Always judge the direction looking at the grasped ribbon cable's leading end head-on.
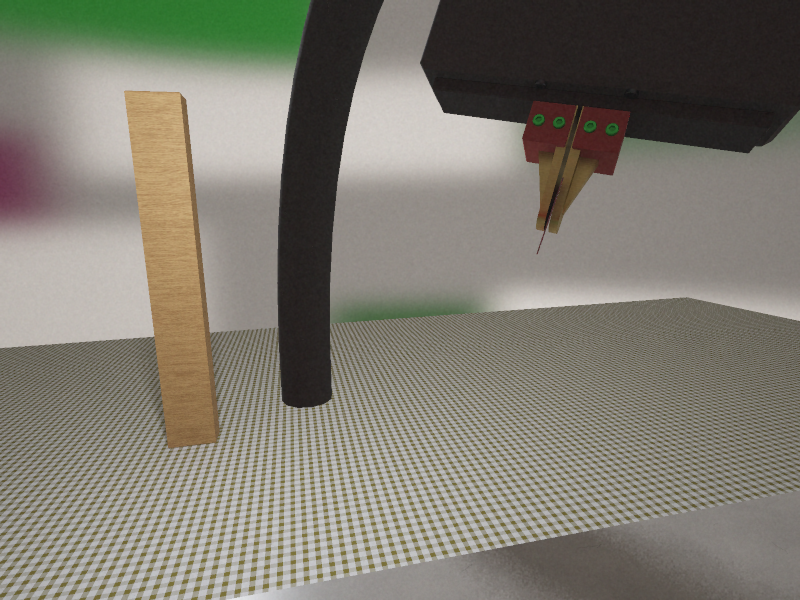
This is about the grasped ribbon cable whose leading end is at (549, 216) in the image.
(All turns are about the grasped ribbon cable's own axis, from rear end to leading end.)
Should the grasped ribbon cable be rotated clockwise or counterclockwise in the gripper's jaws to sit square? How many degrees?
4 degrees counterclockwise
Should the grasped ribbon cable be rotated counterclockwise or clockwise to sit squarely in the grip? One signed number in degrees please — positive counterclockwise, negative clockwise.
4
